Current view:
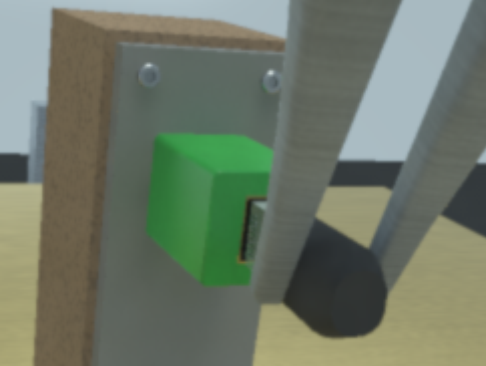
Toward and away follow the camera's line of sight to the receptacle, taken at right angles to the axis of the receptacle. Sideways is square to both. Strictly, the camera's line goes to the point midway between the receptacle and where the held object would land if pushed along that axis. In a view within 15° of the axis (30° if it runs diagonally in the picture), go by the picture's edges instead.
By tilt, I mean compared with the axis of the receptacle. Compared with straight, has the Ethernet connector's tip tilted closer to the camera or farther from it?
Farther from the camera.
